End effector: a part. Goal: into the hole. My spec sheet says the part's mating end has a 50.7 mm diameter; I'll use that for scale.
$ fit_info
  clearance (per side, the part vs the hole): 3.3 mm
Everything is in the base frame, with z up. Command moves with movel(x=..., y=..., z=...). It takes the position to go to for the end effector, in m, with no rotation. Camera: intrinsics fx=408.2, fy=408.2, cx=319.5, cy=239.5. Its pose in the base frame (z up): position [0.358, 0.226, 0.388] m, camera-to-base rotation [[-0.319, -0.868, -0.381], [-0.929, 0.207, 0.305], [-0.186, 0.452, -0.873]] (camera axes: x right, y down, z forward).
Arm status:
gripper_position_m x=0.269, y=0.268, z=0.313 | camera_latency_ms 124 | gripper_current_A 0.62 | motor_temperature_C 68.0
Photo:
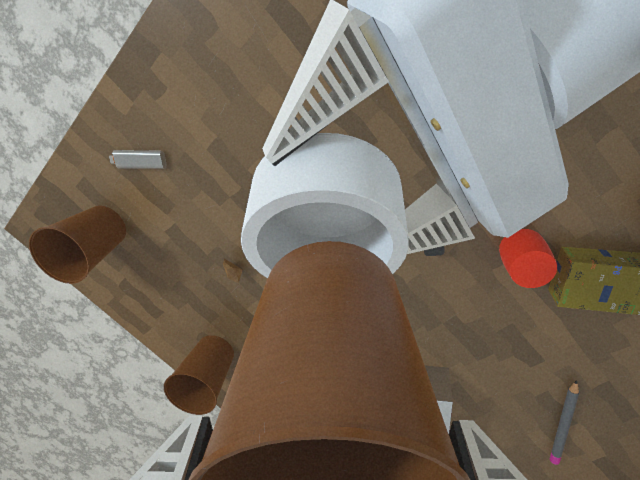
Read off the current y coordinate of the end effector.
0.268 m
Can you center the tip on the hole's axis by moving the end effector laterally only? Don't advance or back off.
movel(x=0.270, y=0.271, z=0.314)
